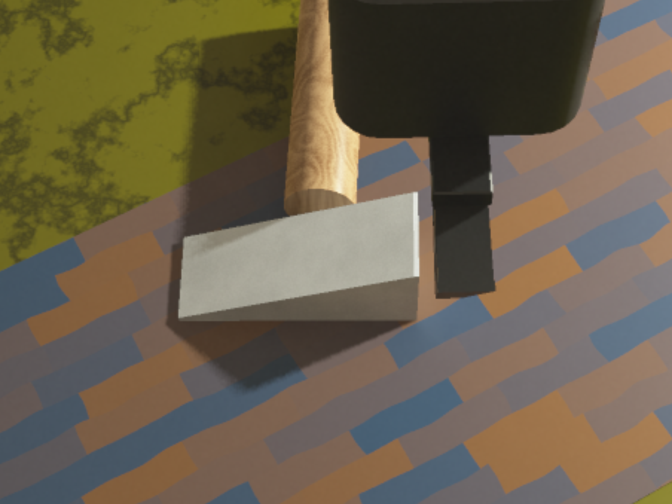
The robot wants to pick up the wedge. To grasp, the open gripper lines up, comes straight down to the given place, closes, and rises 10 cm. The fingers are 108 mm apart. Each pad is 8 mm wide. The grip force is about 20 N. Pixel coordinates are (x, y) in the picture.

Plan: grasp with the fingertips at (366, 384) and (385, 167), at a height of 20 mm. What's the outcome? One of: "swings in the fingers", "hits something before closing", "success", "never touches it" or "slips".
success
